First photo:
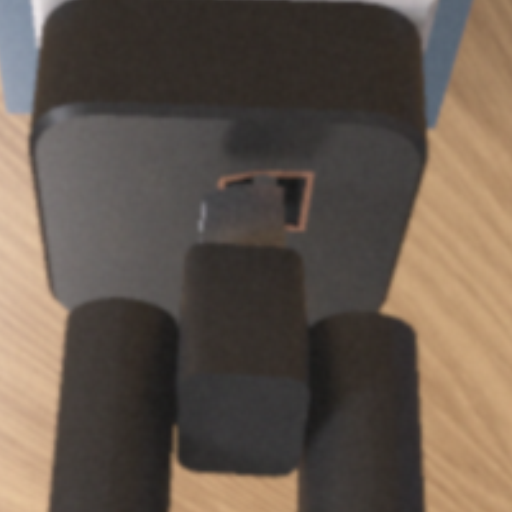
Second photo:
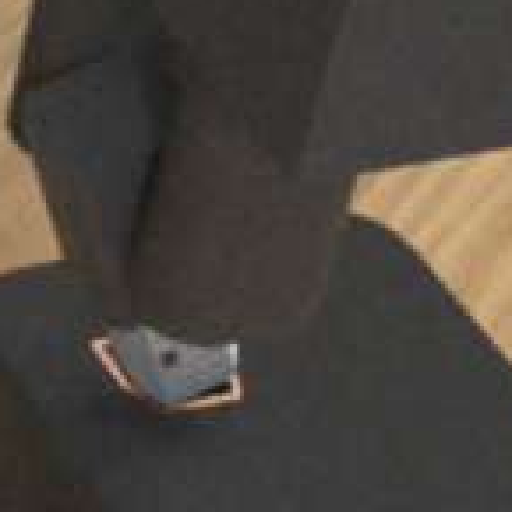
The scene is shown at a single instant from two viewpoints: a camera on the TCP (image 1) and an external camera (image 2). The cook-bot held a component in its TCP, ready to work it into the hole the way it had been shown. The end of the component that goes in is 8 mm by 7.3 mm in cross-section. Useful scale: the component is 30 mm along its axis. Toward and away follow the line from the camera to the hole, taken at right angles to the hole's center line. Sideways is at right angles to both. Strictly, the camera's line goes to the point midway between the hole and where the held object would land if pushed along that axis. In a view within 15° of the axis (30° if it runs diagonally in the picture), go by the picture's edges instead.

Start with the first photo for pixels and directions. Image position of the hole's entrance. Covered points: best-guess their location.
(263,200)
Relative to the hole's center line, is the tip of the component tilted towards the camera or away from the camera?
Away
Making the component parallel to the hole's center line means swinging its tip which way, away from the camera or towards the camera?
Towards
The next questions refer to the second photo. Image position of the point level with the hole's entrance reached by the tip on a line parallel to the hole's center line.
(173,390)
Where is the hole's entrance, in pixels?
(173,368)
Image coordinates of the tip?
(181,360)
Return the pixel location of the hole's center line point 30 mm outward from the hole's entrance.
(257,69)
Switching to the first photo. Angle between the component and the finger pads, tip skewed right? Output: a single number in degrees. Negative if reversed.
1
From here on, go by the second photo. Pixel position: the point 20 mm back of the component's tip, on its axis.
(134,199)
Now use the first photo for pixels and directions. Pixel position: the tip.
(239,219)
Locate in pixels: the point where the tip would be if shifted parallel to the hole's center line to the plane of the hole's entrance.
(240,191)
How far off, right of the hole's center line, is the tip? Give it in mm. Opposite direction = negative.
-2.2
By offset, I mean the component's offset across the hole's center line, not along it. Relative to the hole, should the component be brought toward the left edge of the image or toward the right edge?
It should be brought toward the right edge.
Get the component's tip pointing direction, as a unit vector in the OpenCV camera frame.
[0.05, -0.63, 0.77]
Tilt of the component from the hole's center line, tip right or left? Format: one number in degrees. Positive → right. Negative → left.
-1
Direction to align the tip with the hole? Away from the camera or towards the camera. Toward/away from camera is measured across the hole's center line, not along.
Away
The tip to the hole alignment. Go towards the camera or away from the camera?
Away
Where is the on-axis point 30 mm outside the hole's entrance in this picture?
(259,484)
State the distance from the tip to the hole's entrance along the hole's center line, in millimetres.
3.2
